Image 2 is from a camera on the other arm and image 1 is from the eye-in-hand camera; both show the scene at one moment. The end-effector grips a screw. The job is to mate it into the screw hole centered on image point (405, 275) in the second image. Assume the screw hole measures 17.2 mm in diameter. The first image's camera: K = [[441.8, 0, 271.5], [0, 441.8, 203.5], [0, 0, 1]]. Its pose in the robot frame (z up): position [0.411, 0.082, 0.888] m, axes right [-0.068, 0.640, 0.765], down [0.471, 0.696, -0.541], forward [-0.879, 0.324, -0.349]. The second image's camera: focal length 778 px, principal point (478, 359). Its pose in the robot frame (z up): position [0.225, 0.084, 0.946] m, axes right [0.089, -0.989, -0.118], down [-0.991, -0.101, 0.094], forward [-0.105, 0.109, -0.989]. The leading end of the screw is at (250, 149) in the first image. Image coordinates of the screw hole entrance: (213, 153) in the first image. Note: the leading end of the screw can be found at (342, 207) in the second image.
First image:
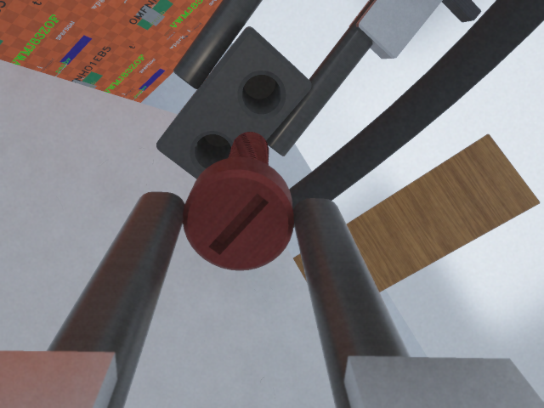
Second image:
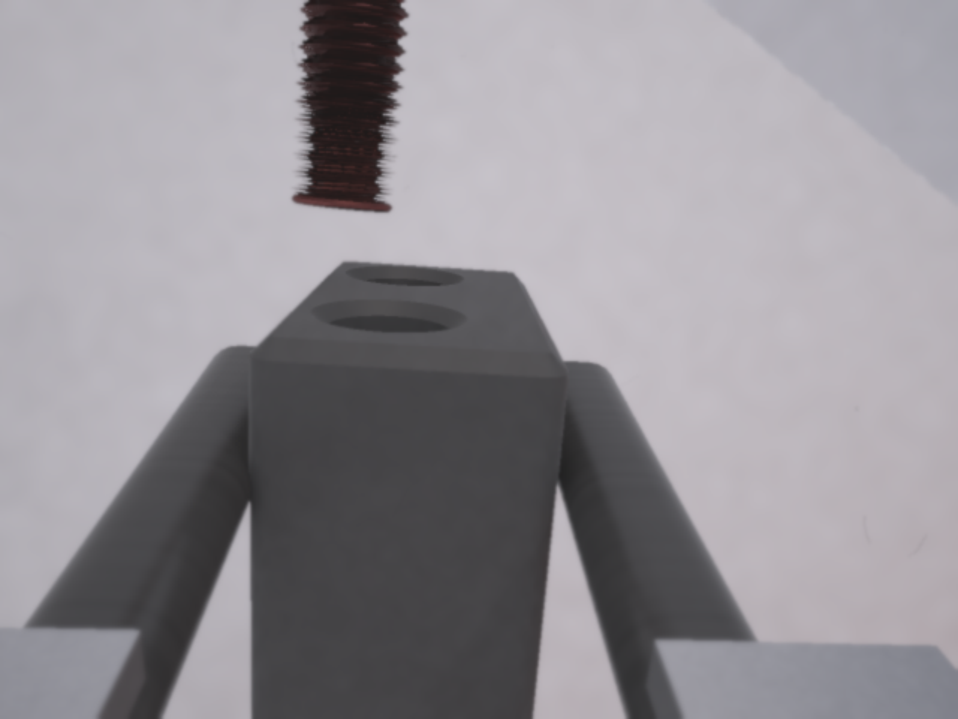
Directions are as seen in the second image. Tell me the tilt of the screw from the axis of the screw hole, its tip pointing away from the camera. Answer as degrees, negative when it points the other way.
-2
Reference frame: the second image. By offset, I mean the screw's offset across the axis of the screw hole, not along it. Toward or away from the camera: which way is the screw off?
Toward the camera
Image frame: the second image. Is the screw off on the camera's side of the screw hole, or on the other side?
the camera's side
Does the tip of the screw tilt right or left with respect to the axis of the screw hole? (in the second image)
Left
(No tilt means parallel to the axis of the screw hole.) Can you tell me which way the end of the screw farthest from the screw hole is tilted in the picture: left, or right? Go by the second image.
Right
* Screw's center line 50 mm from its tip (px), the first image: (243, 190)
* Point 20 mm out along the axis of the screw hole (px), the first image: (209, 167)
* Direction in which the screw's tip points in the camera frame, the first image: [0.00, -0.38, 0.92]
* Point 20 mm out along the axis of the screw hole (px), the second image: (410, 159)
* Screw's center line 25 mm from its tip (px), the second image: (353, 35)
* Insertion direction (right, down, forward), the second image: [-0.07, 0.96, 0.26]
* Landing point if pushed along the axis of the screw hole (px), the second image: (340, 286)
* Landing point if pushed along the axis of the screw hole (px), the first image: (250, 141)
